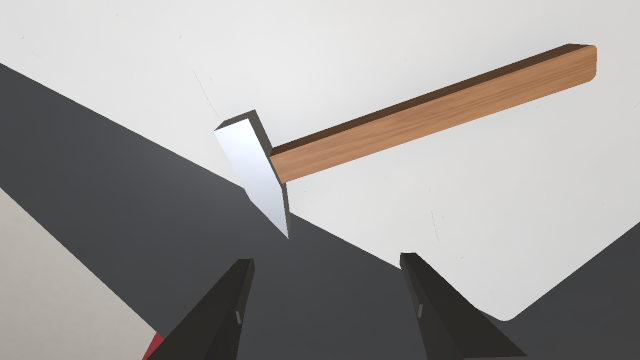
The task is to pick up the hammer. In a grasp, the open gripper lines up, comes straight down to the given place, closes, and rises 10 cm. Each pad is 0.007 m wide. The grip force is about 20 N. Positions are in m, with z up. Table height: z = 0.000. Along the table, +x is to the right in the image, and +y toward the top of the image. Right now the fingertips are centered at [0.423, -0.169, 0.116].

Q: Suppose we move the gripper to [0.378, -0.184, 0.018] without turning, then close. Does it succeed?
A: Yes

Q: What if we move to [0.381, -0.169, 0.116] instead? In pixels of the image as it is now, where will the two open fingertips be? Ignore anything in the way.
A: [164, 263] and [309, 258]

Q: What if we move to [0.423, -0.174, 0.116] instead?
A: [255, 270] and [398, 265]

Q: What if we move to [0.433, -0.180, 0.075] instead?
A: [286, 230] and [398, 225]
